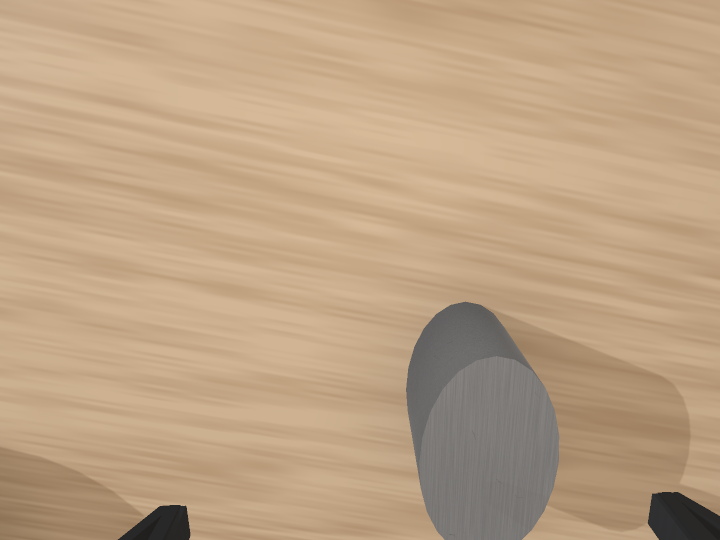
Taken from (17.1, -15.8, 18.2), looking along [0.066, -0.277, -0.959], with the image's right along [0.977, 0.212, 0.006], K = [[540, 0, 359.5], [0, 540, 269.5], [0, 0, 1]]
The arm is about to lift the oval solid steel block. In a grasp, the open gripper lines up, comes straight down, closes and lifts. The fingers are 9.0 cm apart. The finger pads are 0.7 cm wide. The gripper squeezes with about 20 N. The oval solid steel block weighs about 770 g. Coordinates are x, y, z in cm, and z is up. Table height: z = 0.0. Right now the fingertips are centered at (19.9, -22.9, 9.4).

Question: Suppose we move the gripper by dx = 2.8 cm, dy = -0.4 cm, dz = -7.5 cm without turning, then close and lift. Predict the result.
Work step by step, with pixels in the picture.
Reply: Open fingertips: (338, 379) and (607, 372)
Their height above the table: 1.9 cm
Way in: clear.
The fingers overlap it by 2.6 cm from their tips.
Width at the pads: 3.8 cm
Once gripped, the pads press on it about 15° from head-on.
Weight: about 770 g
Center of mass: (473, 421), 1.5 cm horizontally from the middle of where it's gripped
The pads can hold that.
Answer: It's held firmly, and lifts cleanly.

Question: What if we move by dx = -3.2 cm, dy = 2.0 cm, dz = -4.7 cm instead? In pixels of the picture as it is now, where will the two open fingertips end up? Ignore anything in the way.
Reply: (130, 311) and (470, 302)

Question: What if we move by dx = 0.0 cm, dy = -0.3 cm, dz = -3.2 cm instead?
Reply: (225, 436) and (579, 426)
